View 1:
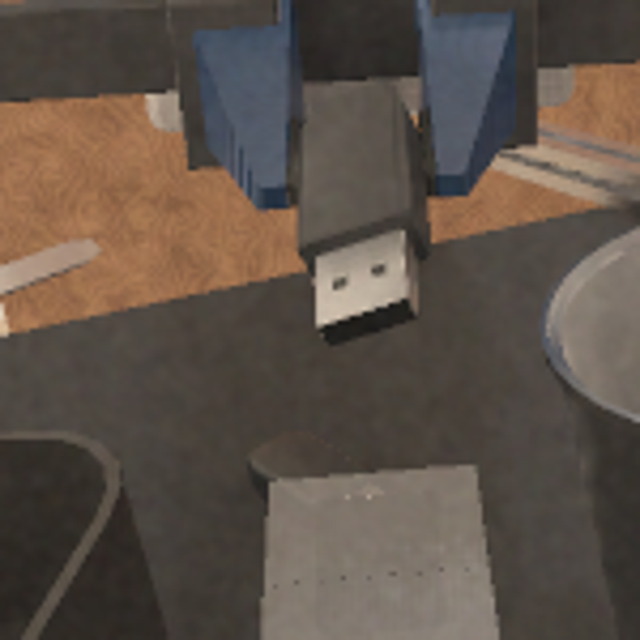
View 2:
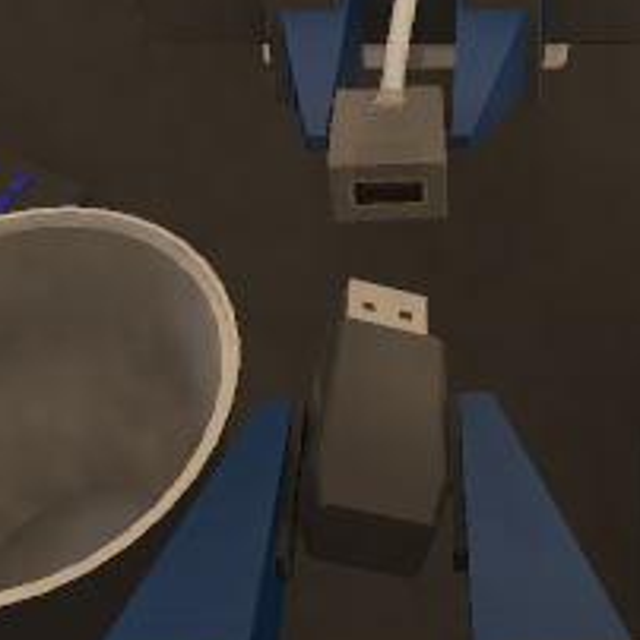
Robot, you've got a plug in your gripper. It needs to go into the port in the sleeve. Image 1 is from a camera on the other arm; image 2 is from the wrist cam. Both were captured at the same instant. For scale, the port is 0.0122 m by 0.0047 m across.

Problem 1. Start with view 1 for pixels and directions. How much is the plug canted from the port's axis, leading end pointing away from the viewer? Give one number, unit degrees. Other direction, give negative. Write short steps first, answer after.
Leading end at (368, 323)
30 mm back along its center line: (361, 162)
If it were straight, that would be at (361, 186)
The difference has a component of 25.4 px toward the viewer
At about 5.99 px/mm, that's 25.4 / 5.99 = 4.2 mm
Its rear end leans asin(4.2 / 30) = 8° that way, so its leading end points away from the viewer
=> 8

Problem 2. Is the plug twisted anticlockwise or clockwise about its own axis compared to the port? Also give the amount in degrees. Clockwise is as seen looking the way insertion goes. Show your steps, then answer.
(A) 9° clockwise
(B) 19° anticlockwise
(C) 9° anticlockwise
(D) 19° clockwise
Across its leading end, its midline runs from (322, 337) to (414, 308)
Matched to the port, that would run from (318, 326) to (417, 319)
So it's rolled about 19° clockwise
=> D

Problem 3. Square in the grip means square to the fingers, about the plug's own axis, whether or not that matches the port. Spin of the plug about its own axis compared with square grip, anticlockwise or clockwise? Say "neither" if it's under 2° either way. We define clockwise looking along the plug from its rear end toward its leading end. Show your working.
Across its leading end, its midline runs from (322, 337) to (414, 308)
Square in the fingers, that would run from (318, 326) to (417, 319)
So it's rolled about 19° clockwise
=> clockwise

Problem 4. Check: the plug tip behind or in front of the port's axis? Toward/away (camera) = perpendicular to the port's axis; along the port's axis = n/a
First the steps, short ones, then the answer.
View 1: leading end at (368, 323), port at (376, 516)
View 2: leading end at (384, 299), port at (388, 192)
Let g be the gap along the axis, d the offset away from view 1's camera, and s the offset to the right in view 1
s ≈ 0.0 mm
In view 1 it looks 22.2 mm out along the axis: 0.73 g - 0.68 d = 22.2
In view 2 it looks 15.5 mm out along the axis: 0.62 g + 0.78 d + 0.08 s = 15.5
Solving: g = 28.1 mm, d = -2.5 mm
=> in front
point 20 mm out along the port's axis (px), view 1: (370, 383)
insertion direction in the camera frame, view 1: [0.08, 0.46, -0.88]
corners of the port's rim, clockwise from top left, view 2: (353, 183), (423, 180), (423, 201), (354, 204)
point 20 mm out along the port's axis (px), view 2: (386, 272)
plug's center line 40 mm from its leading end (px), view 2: (371, 527)
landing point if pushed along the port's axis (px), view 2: (387, 181)
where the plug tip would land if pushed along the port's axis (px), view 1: (376, 500)
